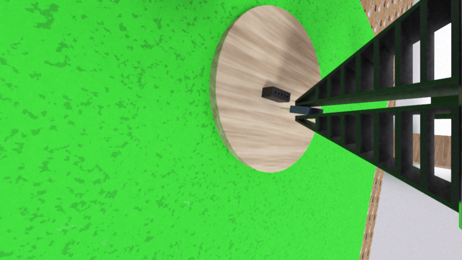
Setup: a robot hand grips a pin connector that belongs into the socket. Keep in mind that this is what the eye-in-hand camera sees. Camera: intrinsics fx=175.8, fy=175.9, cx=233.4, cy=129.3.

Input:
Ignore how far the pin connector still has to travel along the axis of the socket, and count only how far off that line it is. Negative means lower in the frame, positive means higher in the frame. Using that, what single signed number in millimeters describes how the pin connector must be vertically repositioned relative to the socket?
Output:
+10.1 mm
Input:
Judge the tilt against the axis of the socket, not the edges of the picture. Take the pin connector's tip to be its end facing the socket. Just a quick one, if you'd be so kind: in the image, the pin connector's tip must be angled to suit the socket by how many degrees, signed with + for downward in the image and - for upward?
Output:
+6°
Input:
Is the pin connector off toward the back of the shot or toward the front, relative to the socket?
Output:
Toward the front
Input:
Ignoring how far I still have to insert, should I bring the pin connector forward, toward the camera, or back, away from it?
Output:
I should bring it back.
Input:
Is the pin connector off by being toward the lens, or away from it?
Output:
Toward the lens, 2.7 mm.
